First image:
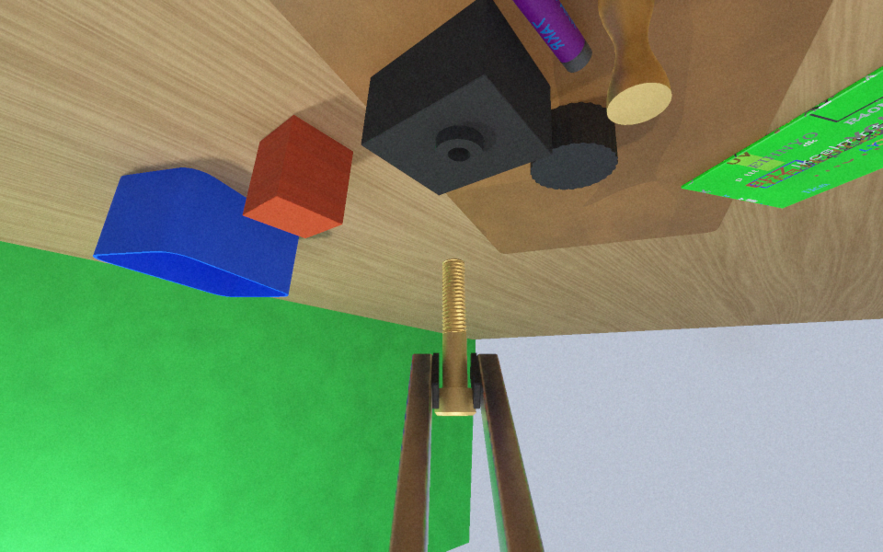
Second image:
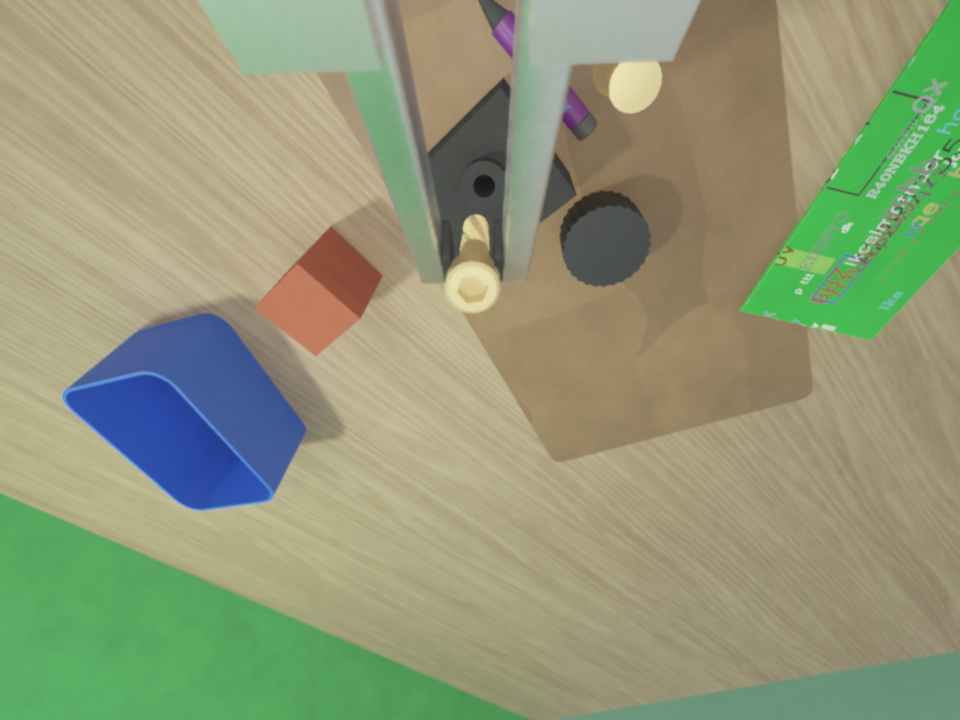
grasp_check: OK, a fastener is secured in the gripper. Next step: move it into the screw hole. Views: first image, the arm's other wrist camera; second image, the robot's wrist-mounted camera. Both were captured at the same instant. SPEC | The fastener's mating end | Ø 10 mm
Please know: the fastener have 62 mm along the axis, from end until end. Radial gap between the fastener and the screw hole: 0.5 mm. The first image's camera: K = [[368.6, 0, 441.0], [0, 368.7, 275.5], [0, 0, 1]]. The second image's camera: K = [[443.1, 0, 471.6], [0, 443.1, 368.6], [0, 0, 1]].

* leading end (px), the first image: (453, 262)
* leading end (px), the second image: (476, 226)

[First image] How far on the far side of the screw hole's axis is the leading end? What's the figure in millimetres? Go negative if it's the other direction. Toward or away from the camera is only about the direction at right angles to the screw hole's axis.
-0.3
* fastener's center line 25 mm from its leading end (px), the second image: (474, 247)

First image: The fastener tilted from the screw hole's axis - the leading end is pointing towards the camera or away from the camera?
away

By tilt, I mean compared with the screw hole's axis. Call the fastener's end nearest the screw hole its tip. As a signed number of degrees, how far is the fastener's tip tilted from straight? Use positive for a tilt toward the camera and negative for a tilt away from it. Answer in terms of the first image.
-4.9°
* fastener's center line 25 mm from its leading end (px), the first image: (454, 319)
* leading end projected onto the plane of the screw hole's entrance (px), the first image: (459, 154)
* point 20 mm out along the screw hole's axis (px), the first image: (457, 192)
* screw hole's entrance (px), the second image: (484, 186)
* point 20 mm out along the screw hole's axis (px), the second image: (481, 199)
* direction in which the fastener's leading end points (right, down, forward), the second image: [0.02, -0.55, 0.83]
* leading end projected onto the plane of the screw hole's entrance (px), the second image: (484, 185)
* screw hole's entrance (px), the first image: (459, 154)

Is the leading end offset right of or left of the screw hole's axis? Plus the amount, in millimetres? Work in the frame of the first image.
0.0 mm

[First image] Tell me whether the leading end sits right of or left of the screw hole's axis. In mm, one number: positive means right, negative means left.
0.0

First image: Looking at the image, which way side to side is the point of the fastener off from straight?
Left

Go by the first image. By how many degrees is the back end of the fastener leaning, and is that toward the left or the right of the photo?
3.4°, toward the right.
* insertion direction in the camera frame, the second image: [0.08, -0.62, 0.78]
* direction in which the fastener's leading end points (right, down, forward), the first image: [0.00, -0.93, 0.37]

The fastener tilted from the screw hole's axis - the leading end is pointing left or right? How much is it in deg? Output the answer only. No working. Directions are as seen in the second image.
2.3° left

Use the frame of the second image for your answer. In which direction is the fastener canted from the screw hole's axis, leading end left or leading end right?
left
